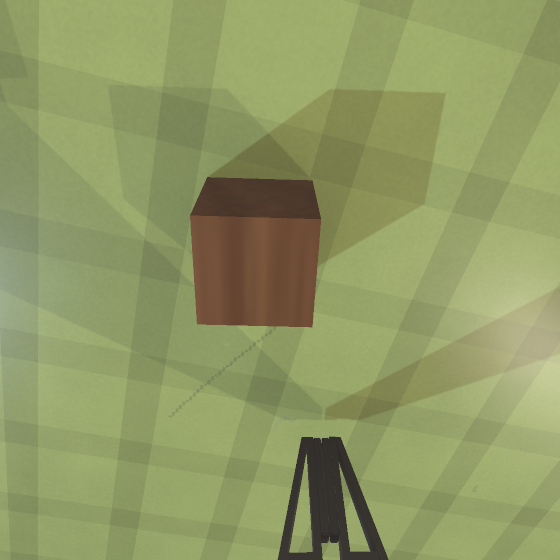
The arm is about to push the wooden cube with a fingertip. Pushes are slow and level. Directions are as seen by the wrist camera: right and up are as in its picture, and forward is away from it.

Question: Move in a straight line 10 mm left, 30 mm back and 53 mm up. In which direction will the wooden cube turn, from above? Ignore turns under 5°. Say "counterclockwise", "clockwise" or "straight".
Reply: counterclockwise

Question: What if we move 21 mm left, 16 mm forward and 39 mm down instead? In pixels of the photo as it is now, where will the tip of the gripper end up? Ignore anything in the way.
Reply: (243, 555)
